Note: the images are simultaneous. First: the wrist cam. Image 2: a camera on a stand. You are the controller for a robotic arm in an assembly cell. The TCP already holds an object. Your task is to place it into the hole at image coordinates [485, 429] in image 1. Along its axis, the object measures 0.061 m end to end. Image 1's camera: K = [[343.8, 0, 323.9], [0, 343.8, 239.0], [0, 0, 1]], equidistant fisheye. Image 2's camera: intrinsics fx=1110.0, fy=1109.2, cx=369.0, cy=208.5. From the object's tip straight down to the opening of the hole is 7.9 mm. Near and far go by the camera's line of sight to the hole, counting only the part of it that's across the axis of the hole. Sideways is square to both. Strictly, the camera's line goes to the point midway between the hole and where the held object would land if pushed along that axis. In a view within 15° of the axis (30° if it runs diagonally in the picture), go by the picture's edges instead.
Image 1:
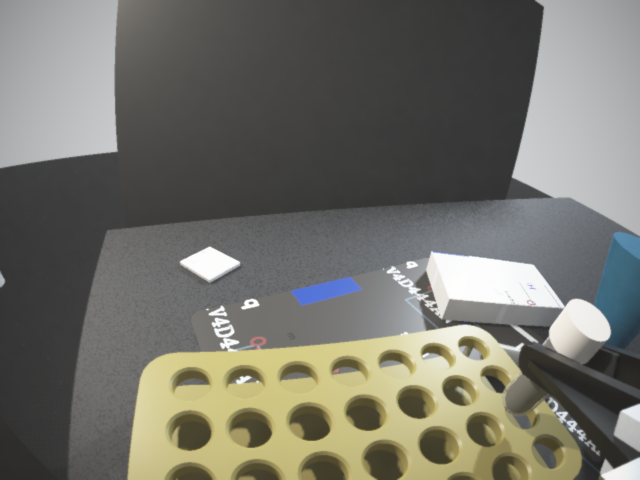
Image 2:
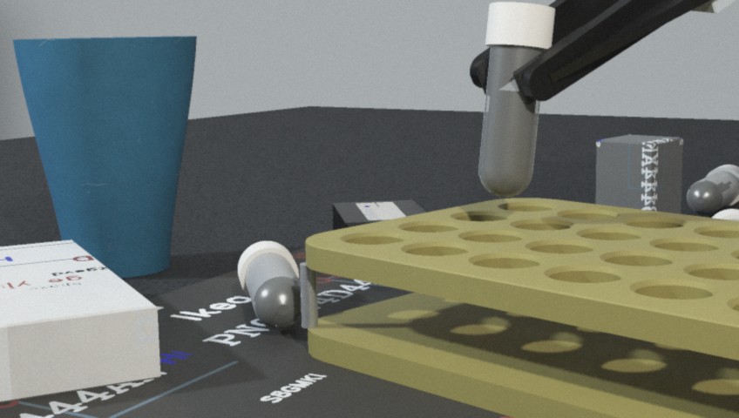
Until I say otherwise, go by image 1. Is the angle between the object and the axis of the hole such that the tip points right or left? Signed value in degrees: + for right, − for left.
-7

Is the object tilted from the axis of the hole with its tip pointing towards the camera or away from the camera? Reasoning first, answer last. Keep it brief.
If it were straight, the object would be seen about 47° from end-on
It's seen about 43° from end-on
Its top leans 47 - 43 = 4° towards the camera, so its tip points away from the camera
Answer: Away

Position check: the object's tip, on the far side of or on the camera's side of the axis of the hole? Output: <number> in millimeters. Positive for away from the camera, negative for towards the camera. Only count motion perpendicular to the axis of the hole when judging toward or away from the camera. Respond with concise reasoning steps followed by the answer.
Image 1: tip at [511, 406], hole at [485, 429]
Image 2: tip at [503, 196], hole at [542, 224]
Let g be the gap along the axis, d the offset away from image 1's camera, and s the offset to the right in image 1
s ≈ 3.3 mm
In image 1 it looks 15.3 mm out along the axis: 0.67 g + 0.74 d - 0.01 s = 15.3
In image 2 it looks 8.8 mm out along the axis: 0.98 g + 0.03 d + 0.17 s = 8.8
Solving: g = 8.0 mm, d = 13.5 mm
Answer: 13.5

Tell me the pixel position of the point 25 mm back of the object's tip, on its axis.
[540, 377]

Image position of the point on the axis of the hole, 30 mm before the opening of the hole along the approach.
[515, 388]

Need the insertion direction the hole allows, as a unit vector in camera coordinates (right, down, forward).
[-0.11, 0.88, 0.46]

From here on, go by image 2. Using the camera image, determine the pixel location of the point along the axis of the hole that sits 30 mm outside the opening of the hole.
[543, 129]

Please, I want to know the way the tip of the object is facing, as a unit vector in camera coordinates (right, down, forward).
[-0.09, 0.99, 0.07]

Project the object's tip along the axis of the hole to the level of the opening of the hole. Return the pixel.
[503, 221]

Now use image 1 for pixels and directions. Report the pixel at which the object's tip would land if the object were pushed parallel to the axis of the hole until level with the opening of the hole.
[503, 416]
